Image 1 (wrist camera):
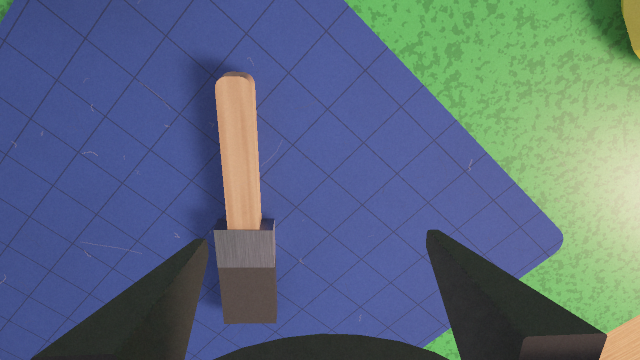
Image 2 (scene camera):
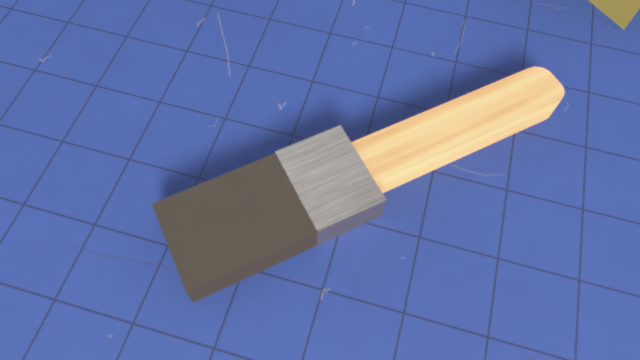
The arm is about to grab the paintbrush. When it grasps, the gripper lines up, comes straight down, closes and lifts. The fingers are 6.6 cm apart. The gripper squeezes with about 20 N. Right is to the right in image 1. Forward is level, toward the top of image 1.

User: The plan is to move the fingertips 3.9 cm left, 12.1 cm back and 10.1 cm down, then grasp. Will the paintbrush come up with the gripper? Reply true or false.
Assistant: true

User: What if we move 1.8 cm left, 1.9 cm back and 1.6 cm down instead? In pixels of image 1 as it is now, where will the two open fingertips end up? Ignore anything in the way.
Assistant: (172, 267) and (358, 259)

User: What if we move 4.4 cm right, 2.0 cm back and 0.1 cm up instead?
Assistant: (352, 299) and (556, 291)

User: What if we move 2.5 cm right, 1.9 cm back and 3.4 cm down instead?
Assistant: (295, 235) and (460, 229)

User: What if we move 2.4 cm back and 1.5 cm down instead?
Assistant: (224, 277) and (408, 270)

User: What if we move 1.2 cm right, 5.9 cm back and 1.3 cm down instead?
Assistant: (263, 353) and (431, 346)

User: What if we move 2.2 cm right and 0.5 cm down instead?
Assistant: (282, 235) and (492, 227)

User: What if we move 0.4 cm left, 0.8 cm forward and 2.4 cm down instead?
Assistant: (208, 186) and (399, 179)
